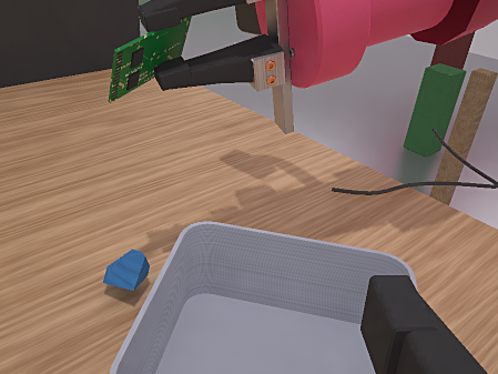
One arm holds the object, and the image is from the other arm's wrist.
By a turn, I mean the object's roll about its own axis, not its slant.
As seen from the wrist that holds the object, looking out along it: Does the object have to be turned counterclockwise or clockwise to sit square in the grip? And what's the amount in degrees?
clockwise, 29°
